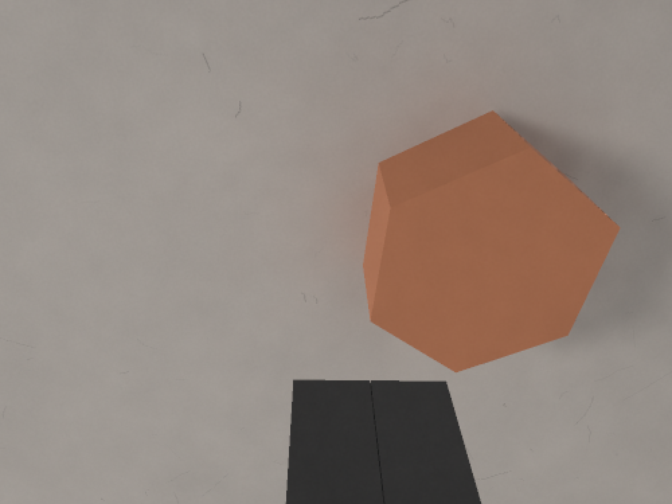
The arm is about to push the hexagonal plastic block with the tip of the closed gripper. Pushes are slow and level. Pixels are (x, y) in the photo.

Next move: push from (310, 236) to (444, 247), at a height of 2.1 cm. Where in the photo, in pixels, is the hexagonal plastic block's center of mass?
(473, 249)

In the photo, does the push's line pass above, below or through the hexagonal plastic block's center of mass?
Through it

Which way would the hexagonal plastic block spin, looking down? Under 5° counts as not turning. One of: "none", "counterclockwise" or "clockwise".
none
